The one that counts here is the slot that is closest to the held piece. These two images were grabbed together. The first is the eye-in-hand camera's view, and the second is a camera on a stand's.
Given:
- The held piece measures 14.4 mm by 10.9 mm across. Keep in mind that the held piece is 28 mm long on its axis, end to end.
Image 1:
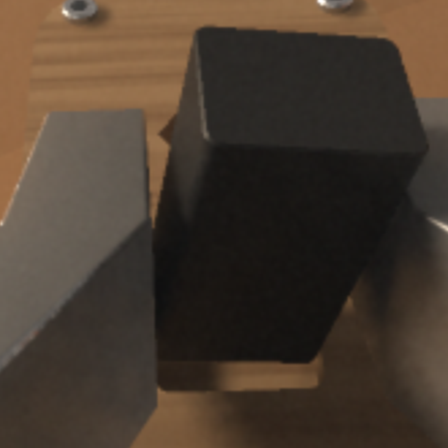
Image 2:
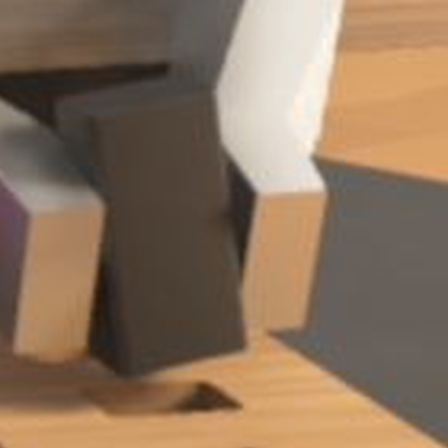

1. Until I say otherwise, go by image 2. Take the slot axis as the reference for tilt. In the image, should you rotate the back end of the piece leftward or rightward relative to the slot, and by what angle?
Rightward, 9°
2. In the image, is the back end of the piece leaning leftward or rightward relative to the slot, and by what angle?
Leftward, 9°
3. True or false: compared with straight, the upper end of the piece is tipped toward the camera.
True
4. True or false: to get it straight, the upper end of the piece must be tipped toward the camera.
False
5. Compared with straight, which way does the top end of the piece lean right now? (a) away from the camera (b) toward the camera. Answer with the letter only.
b
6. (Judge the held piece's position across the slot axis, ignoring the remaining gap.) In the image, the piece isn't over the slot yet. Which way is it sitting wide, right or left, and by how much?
Right, 0.6 mm
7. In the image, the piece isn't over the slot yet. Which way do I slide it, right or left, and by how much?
Left, 0.6 mm
